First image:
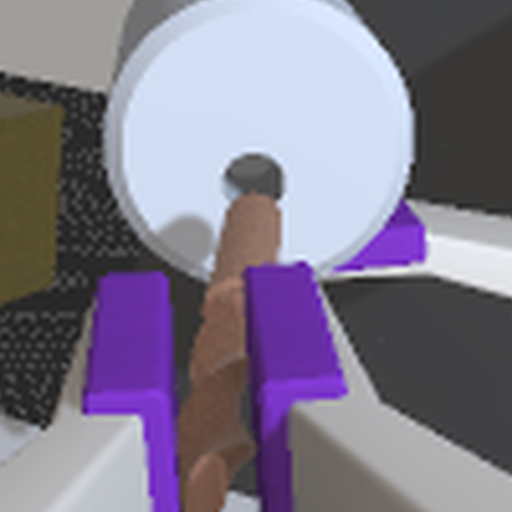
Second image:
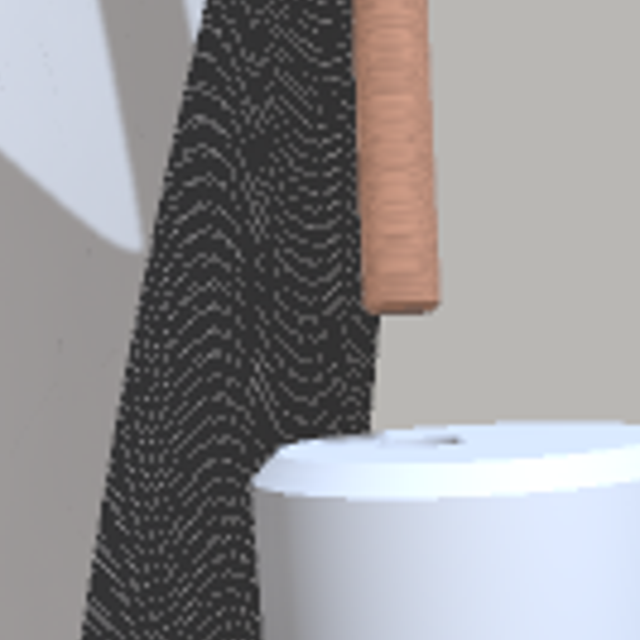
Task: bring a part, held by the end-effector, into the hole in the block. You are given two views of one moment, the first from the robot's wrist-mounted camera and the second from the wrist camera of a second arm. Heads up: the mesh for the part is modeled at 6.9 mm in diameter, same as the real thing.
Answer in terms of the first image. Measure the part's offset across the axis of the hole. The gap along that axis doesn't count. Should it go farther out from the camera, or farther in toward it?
Farther in toward the camera, 1 mm.

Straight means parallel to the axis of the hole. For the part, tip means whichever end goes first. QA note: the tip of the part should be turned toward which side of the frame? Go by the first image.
Left

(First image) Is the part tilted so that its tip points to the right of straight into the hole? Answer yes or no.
yes

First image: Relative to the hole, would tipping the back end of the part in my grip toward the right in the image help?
Yes
